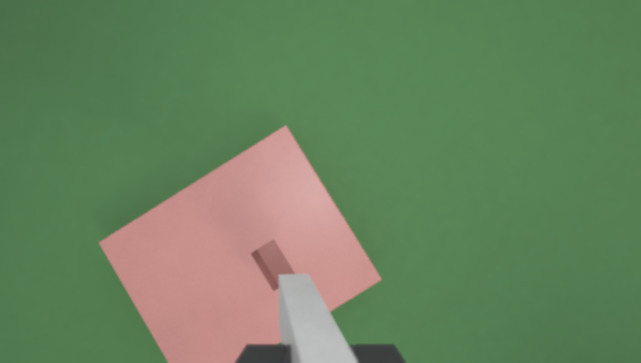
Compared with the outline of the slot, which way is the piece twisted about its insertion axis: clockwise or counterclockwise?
It's twisted clockwise.
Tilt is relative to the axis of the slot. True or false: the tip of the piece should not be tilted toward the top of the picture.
True
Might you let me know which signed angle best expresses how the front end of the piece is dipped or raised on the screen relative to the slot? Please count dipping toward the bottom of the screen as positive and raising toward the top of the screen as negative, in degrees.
-4°
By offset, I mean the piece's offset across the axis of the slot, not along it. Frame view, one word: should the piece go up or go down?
up
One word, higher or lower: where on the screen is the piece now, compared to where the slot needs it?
lower
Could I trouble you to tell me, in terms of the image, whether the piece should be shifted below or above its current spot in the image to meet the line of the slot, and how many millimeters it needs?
Above, 8 mm
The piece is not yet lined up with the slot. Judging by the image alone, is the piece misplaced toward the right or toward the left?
Toward the right
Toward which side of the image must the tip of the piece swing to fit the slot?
Right
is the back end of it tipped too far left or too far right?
right
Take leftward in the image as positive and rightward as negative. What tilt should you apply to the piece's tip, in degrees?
-12°
